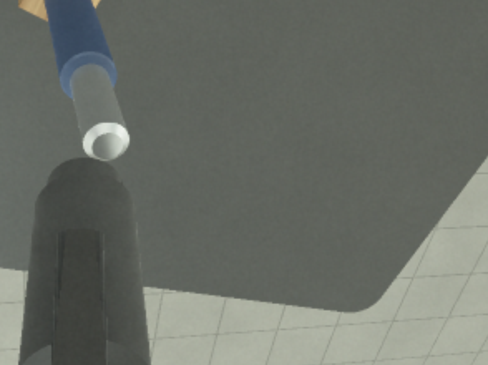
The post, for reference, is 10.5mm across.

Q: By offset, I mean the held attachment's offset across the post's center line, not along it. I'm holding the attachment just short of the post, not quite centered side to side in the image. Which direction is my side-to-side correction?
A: Rightward.

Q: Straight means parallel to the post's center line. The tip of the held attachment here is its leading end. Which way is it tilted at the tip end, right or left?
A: right

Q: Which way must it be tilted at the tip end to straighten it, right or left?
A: left

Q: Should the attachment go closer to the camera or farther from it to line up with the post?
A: Closer

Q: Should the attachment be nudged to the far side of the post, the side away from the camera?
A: No

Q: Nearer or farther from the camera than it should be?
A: farther
